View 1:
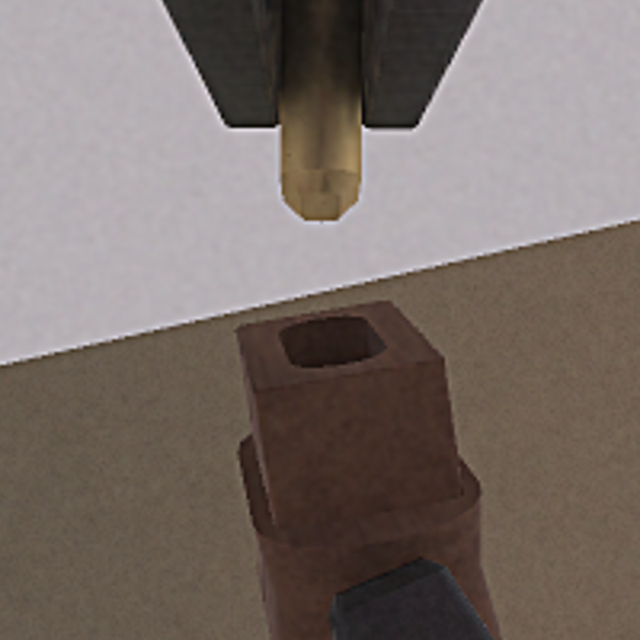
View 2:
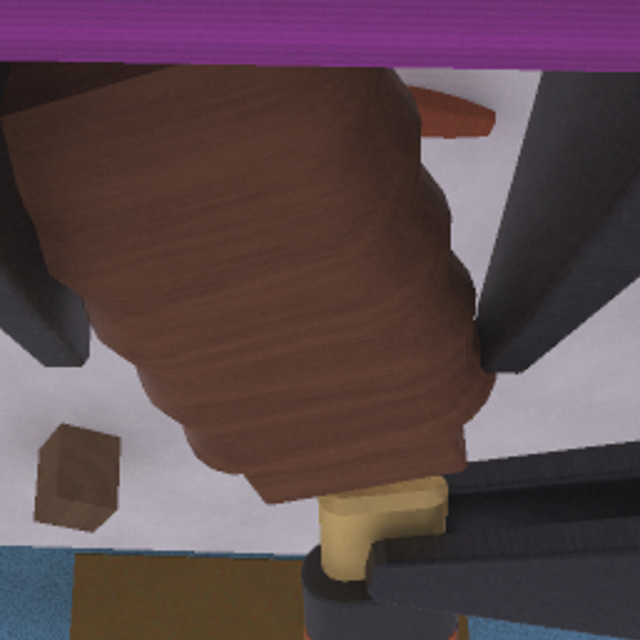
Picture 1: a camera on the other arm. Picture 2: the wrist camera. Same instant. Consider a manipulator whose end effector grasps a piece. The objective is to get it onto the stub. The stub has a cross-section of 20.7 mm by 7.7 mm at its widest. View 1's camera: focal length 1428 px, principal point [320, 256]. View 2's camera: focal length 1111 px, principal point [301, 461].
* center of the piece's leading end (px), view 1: [329, 339]
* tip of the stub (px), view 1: [320, 208]
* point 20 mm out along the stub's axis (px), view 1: [319, 413]
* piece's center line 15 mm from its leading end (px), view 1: [352, 483]
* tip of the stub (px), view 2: [383, 485]
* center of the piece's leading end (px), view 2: [361, 437]
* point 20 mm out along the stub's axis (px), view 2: [384, 396]
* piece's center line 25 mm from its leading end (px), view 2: [307, 342]
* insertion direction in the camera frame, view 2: [0.05, 0.66, 0.75]
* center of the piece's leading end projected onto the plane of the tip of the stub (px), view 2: [361, 492]
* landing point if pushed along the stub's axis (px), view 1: [330, 214]
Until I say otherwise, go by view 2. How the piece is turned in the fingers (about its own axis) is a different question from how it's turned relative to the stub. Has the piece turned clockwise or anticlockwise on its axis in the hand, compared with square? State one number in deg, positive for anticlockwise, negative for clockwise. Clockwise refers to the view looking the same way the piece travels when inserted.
1
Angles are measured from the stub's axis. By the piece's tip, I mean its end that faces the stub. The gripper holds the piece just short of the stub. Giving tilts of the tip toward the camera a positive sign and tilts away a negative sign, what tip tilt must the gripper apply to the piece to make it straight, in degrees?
+11°
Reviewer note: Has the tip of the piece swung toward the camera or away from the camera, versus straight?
The tip has swung 11° away from the camera.
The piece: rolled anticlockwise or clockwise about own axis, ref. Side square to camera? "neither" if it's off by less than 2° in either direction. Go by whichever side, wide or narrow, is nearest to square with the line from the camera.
clockwise
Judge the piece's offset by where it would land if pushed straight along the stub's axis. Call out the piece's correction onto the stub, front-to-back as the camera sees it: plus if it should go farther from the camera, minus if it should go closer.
+1.4 mm
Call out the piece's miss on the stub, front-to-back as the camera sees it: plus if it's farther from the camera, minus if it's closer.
-1.4 mm
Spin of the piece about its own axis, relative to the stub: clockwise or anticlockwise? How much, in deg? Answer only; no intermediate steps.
clockwise, 5°
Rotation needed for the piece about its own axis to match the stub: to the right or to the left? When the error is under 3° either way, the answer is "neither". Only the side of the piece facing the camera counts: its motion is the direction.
right
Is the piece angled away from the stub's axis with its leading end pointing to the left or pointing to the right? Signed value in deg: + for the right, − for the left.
15
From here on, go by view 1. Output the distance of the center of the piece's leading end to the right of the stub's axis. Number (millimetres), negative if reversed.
1.0
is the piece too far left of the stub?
no
